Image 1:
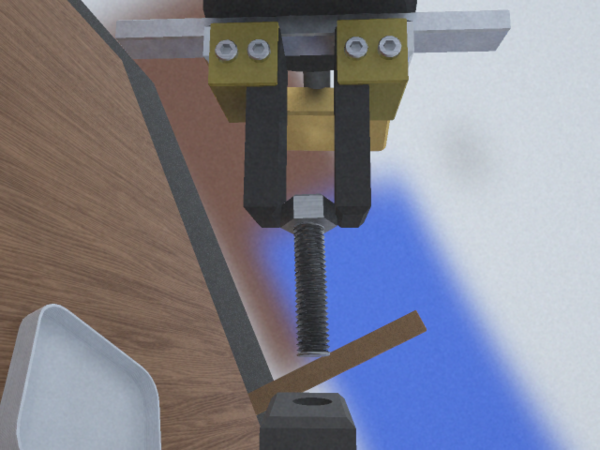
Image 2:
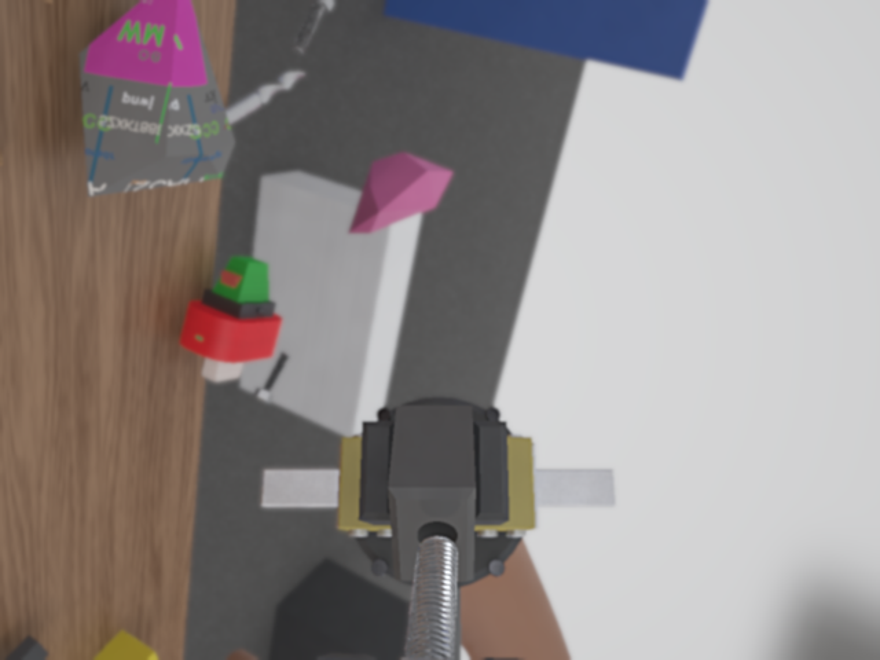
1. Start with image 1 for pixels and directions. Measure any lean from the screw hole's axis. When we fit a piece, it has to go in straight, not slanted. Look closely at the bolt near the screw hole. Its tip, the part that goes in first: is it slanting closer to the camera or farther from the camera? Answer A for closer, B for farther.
A

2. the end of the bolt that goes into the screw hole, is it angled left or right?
right

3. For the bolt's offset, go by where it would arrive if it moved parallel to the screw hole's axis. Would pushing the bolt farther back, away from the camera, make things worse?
Yes
